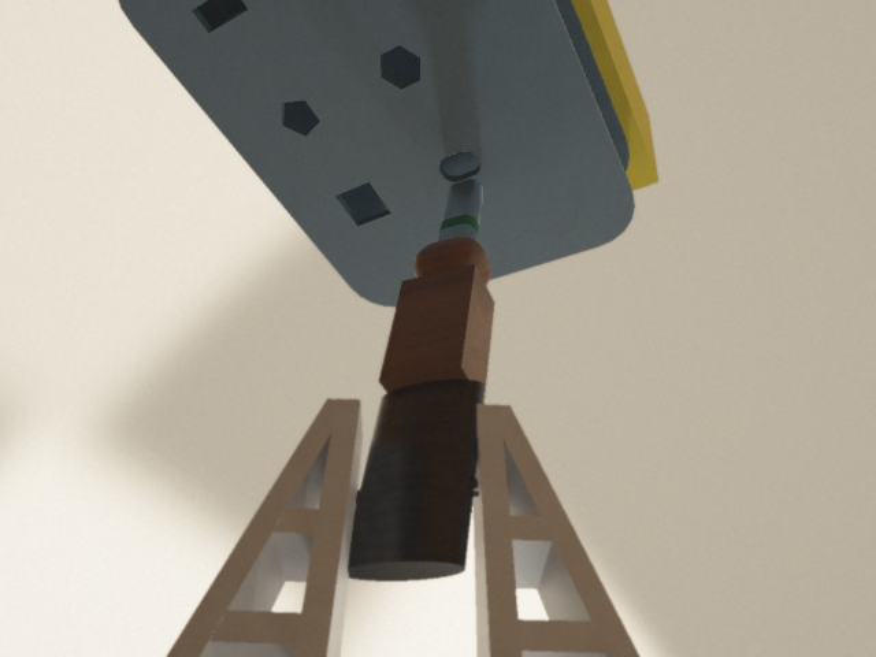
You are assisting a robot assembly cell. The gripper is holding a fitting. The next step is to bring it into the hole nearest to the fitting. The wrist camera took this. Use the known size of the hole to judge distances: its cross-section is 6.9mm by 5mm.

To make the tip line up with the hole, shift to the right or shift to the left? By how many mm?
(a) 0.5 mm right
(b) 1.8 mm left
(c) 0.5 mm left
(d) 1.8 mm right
b

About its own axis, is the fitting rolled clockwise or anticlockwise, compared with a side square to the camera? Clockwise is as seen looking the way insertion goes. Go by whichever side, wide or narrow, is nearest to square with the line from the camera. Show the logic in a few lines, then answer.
Across its tip, its midline runs from [449, 195] to [482, 185]
Square to the camera, that would run from [448, 187] to [483, 193]
So it's rolled about 30° anticlockwise
=> Anticlockwise

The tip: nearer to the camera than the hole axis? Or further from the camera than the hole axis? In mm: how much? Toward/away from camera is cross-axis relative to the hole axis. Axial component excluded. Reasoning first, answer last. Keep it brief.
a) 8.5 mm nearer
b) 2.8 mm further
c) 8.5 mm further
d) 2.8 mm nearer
Tip at [465, 190], hole at [459, 166]
Gap along the axis ≈ 2.4 mm
Pushed straight in, it lands at [467, 182]
Its miss has a component of 13.7 px further from the camera
Scale that way ≈ 4.96 px/mm
Offset = 13.7 / 4.96 = 2.8 mm
=> b

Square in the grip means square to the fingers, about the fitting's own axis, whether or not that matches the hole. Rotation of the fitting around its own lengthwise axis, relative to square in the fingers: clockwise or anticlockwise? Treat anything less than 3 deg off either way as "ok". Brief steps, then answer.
Across its tip, its midline runs from [449, 195] to [482, 185]
Square in the fingers, that would run from [448, 188] to [483, 192]
So it's rolled about 26° anticlockwise
=> Anticlockwise

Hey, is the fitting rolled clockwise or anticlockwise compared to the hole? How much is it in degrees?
6 deg clockwise

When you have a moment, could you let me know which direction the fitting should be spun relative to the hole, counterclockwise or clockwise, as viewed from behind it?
Counterclockwise

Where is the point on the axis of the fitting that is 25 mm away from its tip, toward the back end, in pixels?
[448, 294]

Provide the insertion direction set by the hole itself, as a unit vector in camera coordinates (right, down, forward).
[0.13, -0.73, 0.67]

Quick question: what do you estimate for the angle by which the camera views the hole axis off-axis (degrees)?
35

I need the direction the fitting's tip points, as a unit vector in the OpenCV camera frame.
[0.13, -0.73, 0.67]

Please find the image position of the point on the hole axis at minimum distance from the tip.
[457, 175]

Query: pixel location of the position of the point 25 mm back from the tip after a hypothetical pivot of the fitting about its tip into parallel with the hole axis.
[448, 294]

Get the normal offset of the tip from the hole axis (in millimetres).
3.3
